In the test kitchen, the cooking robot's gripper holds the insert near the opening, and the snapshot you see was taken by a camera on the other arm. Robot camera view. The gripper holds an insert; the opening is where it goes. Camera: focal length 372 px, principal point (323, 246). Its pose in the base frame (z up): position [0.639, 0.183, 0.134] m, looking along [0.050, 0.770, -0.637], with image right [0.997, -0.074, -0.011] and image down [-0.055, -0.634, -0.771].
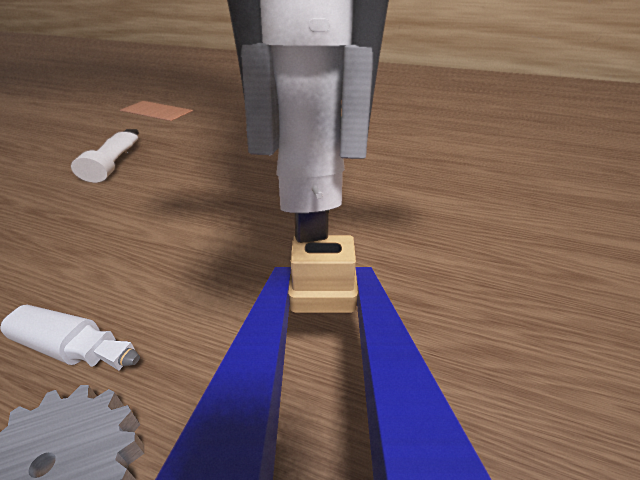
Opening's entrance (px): (323, 248)
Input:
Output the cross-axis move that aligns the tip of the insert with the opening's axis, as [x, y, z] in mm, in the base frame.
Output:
[3.5, -4.6, 0.0]
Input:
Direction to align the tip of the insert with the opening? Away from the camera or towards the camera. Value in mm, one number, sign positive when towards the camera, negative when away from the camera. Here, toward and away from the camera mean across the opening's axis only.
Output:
4
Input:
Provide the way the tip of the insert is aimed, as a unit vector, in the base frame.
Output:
[-0.03, -0.15, -0.99]
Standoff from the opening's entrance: 1 mm
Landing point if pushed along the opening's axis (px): (311, 239)
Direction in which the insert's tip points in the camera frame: [-0.01, 0.86, 0.51]
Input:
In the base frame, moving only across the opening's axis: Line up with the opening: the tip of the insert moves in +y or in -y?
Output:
-y
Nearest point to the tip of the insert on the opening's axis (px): (323, 246)
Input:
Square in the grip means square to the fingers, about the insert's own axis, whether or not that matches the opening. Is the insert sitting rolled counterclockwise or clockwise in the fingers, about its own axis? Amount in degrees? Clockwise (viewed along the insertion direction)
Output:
21° counterclockwise
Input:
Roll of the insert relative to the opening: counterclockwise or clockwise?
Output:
Counterclockwise
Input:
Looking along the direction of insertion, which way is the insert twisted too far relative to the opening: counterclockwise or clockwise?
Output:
counterclockwise
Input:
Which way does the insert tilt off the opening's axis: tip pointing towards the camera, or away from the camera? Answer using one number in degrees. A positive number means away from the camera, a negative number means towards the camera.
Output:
-9
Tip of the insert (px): (311, 238)
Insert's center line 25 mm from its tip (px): (311, 166)
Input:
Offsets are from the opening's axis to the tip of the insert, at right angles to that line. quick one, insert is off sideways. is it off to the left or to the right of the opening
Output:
to the left
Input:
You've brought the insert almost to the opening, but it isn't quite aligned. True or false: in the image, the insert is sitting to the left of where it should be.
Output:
True
